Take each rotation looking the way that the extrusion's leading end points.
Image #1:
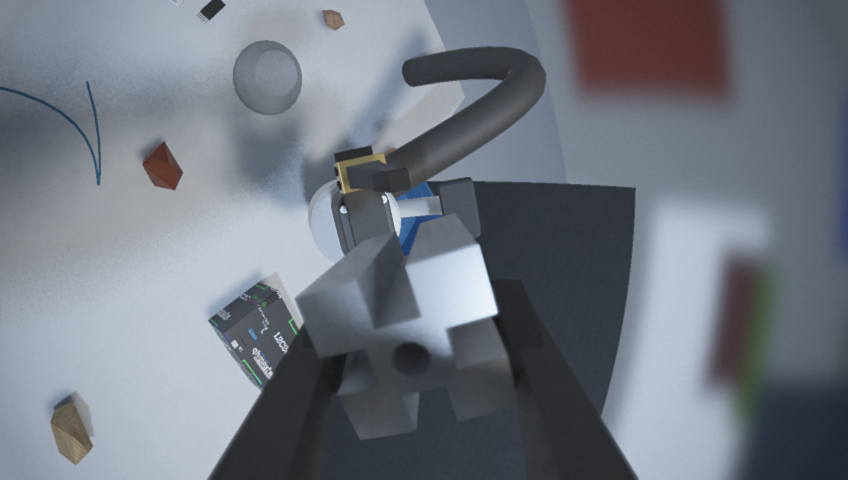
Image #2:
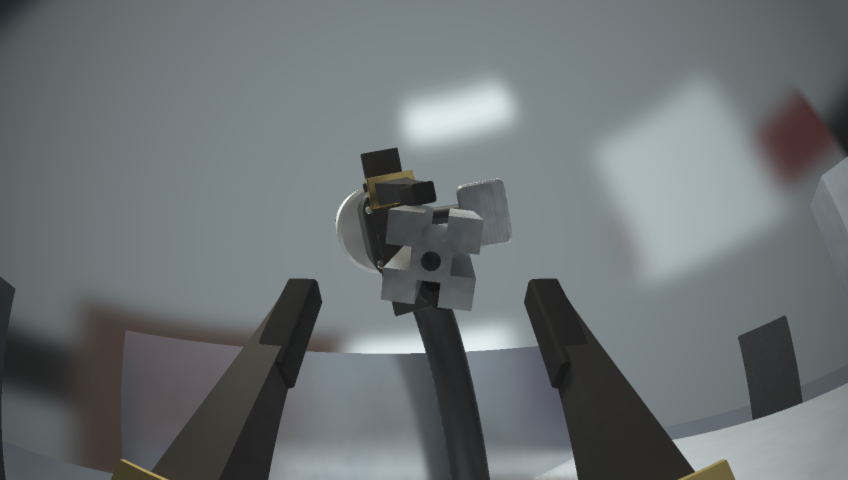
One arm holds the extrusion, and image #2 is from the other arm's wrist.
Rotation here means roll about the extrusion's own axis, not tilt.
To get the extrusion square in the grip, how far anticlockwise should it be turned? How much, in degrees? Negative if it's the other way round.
-17

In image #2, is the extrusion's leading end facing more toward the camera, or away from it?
Toward

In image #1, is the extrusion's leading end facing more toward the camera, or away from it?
Away
